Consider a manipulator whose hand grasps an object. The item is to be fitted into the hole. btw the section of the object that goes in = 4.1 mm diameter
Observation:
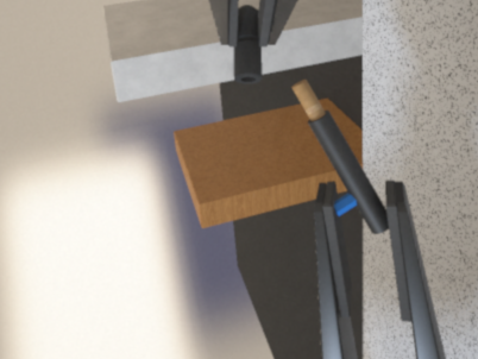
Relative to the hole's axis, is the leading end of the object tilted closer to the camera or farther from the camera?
closer

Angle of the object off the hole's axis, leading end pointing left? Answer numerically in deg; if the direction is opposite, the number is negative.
28

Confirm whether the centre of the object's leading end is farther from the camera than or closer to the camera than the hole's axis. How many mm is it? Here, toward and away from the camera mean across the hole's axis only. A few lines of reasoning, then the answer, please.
Leading end at (298, 83), hole at (248, 79)
Gap along the axis ≈ 8.0 mm
Pushed straight in, it lands at (296, 54)
Its miss has a component of 23.3 px closer to the camera
Scale that way ≈ 1.31 px/mm
Offset = 23.3 / 1.31 = 17.8 mm
=> closer, 17.8 mm

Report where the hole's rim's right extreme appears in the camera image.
(255, 79)

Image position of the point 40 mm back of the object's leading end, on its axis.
(378, 219)

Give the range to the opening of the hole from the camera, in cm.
15.0 cm

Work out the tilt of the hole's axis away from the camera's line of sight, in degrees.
70°

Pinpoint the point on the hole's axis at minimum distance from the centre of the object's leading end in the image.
(248, 105)

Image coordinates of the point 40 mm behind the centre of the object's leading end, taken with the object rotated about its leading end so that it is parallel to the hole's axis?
(310, 255)

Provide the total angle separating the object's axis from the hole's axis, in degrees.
39°
